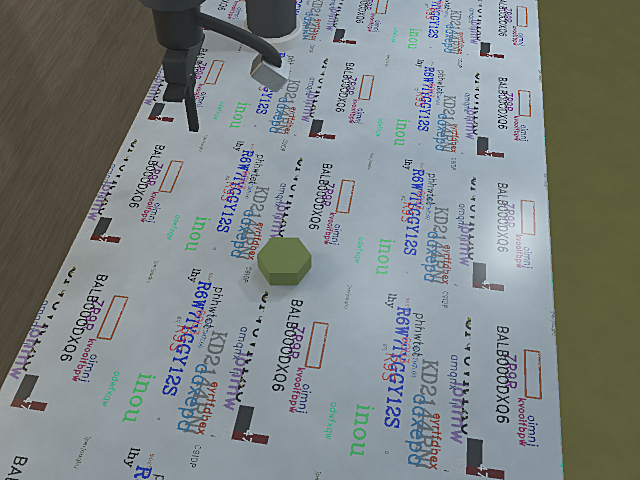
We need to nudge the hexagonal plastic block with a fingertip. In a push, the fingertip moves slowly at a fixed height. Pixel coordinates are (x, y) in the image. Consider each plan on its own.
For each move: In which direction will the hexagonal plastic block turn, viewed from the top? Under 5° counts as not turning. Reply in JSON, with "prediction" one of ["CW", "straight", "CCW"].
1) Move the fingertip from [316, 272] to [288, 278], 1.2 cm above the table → {"prediction": "CW"}
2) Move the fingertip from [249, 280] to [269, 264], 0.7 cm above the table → {"prediction": "CW"}
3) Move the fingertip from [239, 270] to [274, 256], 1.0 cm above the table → {"prediction": "CW"}
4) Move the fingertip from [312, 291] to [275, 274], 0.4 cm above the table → {"prediction": "CW"}
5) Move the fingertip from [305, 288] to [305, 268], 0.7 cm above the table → {"prediction": "CCW"}
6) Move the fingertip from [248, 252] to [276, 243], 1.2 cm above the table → {"prediction": "CW"}
